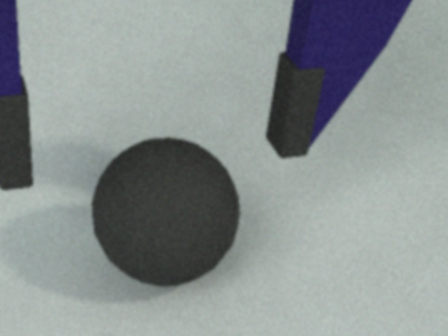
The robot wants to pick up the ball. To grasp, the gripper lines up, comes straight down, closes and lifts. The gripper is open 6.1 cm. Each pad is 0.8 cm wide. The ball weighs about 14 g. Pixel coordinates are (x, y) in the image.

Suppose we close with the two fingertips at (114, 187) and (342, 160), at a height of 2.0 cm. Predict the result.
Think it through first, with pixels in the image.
Way in: a finger hits the ball at (119, 161).
Answer: A finger hits the ball on the way in.
